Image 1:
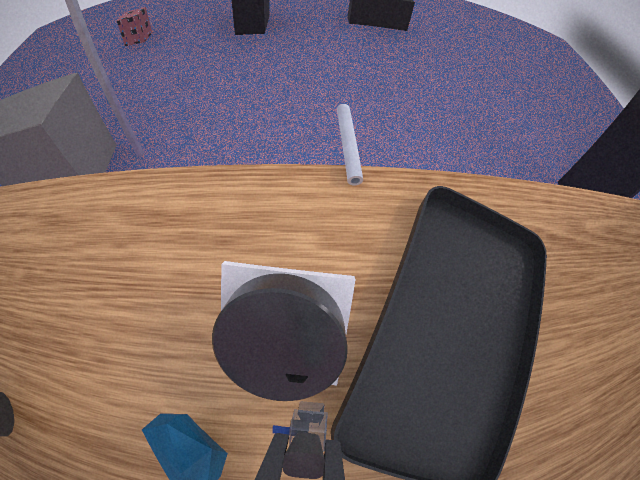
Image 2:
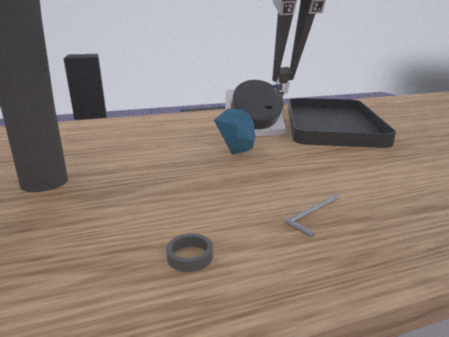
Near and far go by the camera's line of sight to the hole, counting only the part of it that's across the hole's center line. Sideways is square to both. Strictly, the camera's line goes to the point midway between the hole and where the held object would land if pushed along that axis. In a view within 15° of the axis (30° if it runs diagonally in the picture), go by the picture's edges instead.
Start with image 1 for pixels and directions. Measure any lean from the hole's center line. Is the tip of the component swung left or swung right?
It's swung right.

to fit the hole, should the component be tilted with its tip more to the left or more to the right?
left

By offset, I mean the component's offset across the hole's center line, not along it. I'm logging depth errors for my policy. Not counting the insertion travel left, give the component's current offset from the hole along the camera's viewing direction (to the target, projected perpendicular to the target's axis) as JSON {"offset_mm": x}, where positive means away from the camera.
{"offset_mm": 2.8}

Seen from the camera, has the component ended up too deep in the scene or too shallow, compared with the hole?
Too deep

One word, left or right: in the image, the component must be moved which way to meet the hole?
left

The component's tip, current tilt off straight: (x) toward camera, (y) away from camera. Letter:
y

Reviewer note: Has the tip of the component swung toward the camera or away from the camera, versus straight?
The tip has swung 12° away from the camera.
